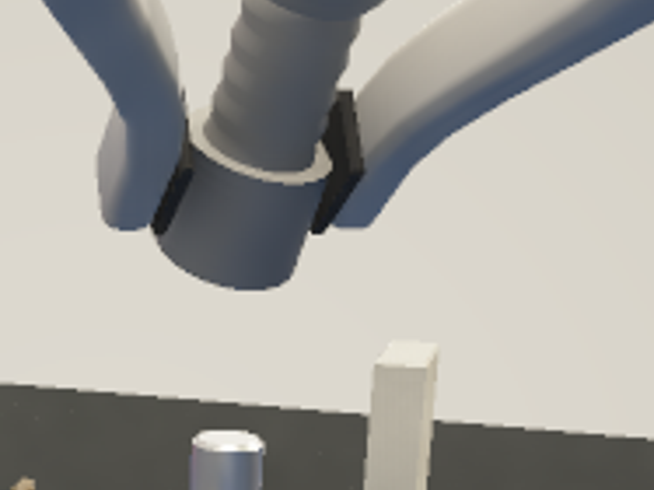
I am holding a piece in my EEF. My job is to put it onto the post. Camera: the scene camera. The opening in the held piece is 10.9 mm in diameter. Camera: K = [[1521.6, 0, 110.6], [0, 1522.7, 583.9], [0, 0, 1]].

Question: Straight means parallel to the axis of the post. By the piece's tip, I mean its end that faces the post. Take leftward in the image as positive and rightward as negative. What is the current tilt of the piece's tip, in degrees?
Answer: 14°
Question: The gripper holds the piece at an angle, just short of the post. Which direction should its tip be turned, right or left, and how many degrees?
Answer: Right, 14 degrees
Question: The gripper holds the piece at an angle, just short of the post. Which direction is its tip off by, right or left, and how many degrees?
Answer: Left, 14 degrees
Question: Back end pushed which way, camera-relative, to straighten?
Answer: Away from the camera.
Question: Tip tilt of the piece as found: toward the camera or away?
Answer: As found, the tip is tilted 23° away from the camera.
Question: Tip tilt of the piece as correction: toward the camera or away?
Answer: As correction, the tip should be tilted 23° toward the camera.
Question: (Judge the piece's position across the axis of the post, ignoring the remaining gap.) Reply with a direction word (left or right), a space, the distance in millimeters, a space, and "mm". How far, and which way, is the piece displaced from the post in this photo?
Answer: left 2 mm
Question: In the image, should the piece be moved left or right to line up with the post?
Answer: Right
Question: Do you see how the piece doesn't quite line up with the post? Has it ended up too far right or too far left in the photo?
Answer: It's ended up too far left.
